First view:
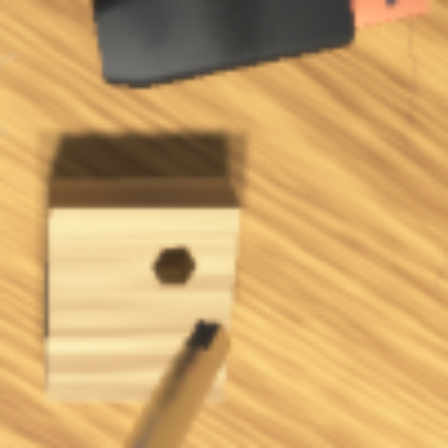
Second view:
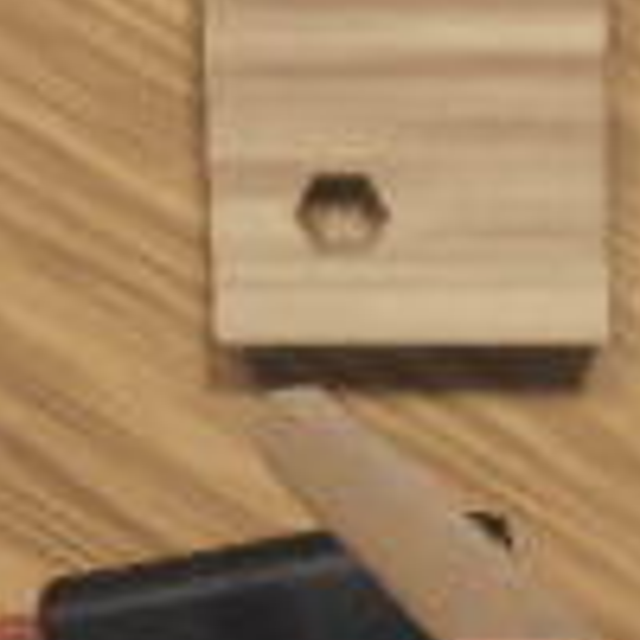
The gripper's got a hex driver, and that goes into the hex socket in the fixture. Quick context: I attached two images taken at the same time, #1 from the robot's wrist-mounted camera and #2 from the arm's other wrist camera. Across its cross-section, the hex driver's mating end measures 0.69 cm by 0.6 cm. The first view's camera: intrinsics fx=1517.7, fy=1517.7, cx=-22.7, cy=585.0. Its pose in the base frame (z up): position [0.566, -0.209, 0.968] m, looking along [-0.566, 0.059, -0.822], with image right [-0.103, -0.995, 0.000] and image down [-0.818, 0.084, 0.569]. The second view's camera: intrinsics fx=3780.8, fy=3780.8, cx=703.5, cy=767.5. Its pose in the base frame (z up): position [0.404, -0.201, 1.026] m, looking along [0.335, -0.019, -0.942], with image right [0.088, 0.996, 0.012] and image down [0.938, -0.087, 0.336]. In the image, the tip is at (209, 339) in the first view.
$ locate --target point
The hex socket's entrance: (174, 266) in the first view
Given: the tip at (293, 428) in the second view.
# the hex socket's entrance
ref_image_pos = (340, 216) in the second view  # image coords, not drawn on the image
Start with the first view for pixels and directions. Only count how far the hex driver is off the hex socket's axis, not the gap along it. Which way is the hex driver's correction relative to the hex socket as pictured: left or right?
Left
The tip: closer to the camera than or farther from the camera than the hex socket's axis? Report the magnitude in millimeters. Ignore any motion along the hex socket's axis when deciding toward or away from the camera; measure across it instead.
Closer, 6.2 mm
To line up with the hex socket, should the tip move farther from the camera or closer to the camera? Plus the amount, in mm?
Farther, 6.2 mm
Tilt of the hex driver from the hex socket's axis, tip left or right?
Right
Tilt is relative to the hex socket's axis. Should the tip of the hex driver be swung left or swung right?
It should be swung left.
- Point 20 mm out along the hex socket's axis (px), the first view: (187, 316)
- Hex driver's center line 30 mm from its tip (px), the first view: (158, 435)
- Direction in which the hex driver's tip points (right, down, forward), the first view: [0.34, -0.54, 0.77]
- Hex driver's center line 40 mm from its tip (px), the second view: (459, 584)
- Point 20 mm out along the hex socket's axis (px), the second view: (319, 269)
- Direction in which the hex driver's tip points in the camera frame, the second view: [-0.35, -0.32, 0.88]
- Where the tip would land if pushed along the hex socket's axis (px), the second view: (341, 297)
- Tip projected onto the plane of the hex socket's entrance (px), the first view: (177, 229)
